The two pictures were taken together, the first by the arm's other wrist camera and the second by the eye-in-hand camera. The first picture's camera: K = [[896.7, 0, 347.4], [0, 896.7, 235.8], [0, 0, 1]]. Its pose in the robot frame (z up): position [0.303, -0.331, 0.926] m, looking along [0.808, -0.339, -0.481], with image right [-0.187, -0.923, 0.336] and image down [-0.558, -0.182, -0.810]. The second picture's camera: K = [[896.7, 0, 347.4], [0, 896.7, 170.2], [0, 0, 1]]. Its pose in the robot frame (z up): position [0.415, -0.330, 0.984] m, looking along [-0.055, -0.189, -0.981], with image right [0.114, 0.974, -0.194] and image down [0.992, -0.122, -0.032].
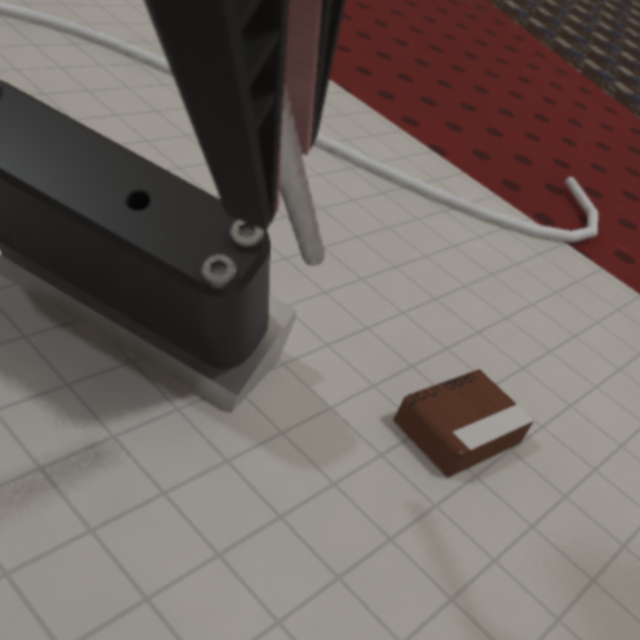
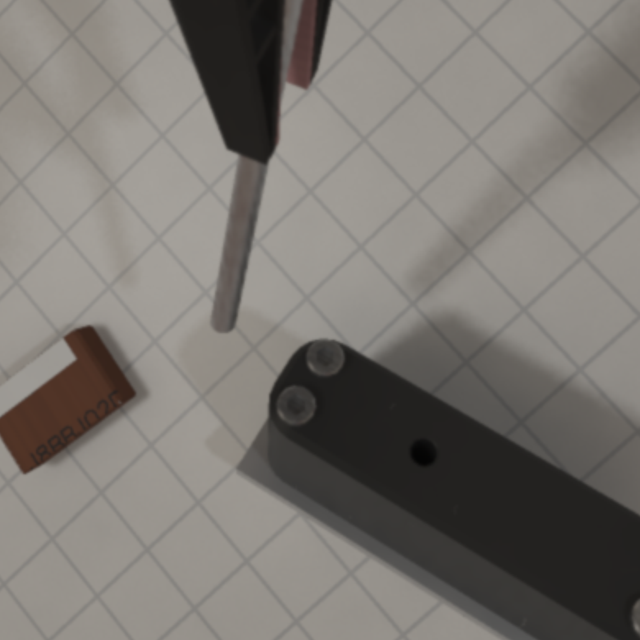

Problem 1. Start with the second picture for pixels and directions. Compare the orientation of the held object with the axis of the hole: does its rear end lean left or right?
Right

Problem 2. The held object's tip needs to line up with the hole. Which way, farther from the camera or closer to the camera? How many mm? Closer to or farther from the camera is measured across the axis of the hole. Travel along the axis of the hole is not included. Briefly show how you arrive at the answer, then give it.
The second picture: leading end at x=222, y=323, hole at x=424, y=451
The first picture: leading end at x=313, y=255, hole at x=138, y=200
Let g be the gap along the axis, d the offset away from the second picture's camera, and s the offset to the right in the second picture
s ≈ -36.1 mm
In the second picture it looks -3.1 mm out along the axis: 0.27 g + 0.87 d + 0.42 s = -3.1
In the first picture it looks -15.4 mm out along the axis: 0.54 g - 0.75 d + 0.39 s = -15.4
Solving: g = 11.7 mm, d = 10.2 mm
=> Closer, 10.2 mm

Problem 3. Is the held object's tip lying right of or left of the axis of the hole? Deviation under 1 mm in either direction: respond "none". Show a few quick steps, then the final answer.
Leading end at x=222, y=323, hole at x=424, y=451
Gap along the axis ≈ 11.5 mm
Pushed straight in, it lands at x=225, y=347
Its miss has a component of 215.7 px left
Scale that way ≈ 5.97 px/mm
Offset = 215.7 / 5.97 = 36.1 mm
=> Left

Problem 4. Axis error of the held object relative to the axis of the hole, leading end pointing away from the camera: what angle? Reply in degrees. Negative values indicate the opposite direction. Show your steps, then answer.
Leading end at x=222, y=323
30 mm back along its center line: x=245, y=202
If it were straight, that would be at x=214, y=243
The difference has a component of 50.0 px farther from the camera
At about 6.8 px/mm, that's 50.0 / 6.8 = 7.4 mm
Its rear end leans asin(7.4 / 30) = 14° that way, so its leading end points closer to the camera
=> -14
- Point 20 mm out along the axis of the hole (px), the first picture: x=124, y=138
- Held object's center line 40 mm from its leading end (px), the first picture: x=290, y=174
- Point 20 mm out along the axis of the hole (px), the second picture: x=445, y=420
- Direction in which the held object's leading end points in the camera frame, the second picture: [-0.20, 0.67, 0.71]
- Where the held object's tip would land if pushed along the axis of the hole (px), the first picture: x=310, y=285

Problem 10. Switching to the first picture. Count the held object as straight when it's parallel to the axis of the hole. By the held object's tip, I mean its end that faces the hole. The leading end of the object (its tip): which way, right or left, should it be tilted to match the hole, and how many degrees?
Left, 9°

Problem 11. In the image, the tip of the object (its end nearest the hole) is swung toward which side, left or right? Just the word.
right
